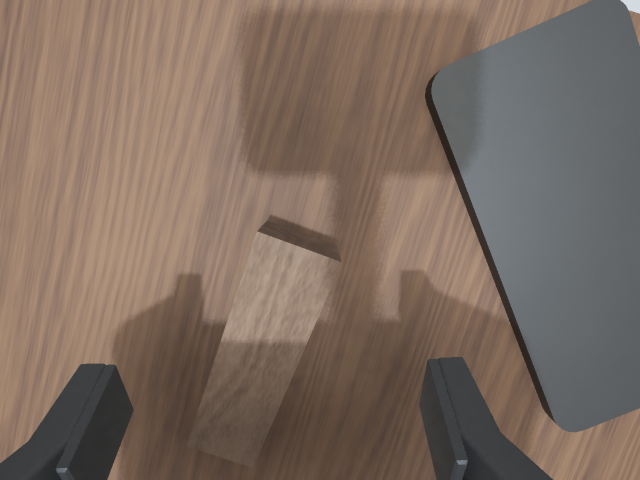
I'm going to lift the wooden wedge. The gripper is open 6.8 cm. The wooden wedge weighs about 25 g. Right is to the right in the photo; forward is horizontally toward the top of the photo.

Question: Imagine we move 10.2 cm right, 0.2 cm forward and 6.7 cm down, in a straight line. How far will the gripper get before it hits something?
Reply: About 9.8 cm
